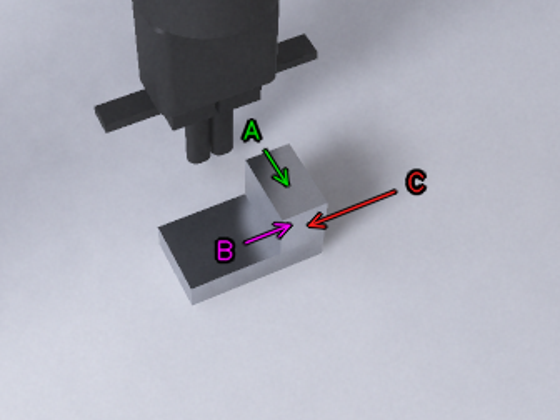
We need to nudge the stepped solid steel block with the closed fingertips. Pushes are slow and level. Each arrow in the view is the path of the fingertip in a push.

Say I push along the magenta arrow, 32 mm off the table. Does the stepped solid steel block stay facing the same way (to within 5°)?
No.
